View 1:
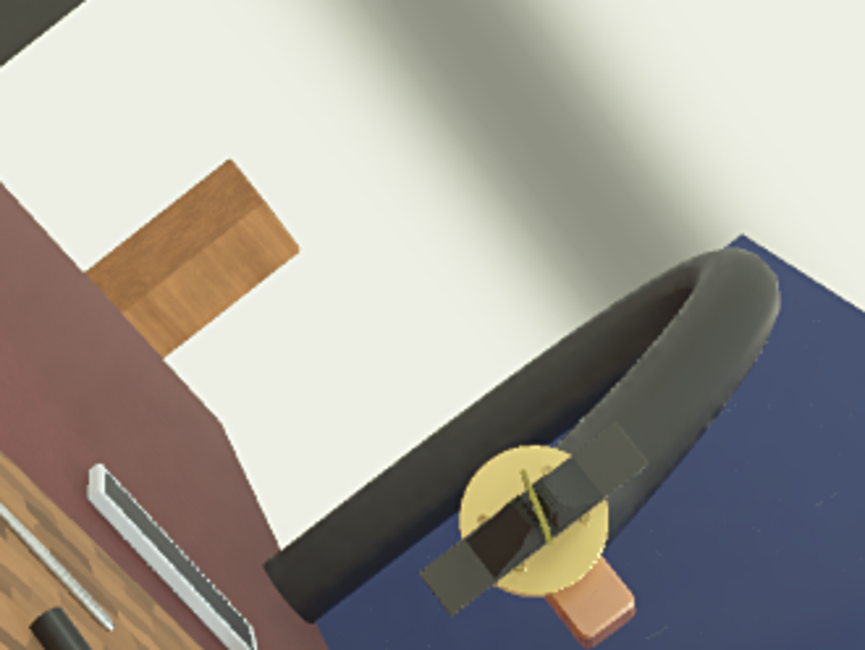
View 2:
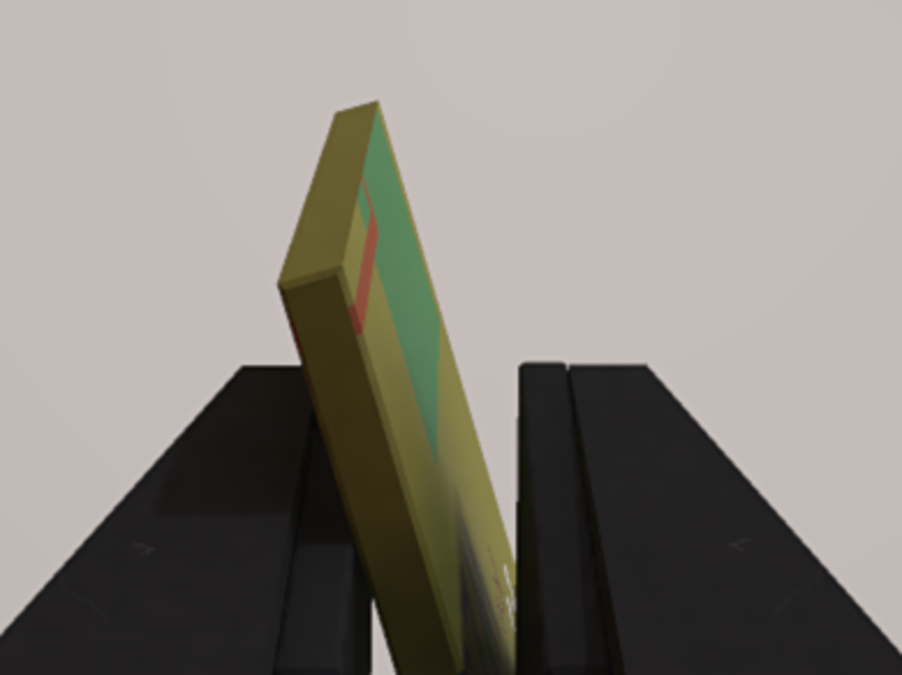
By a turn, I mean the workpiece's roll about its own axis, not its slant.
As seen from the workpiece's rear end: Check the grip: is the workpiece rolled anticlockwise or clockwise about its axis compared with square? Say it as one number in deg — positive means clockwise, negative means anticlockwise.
-16
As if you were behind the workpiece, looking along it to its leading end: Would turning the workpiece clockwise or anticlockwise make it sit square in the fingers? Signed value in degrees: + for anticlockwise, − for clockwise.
-16
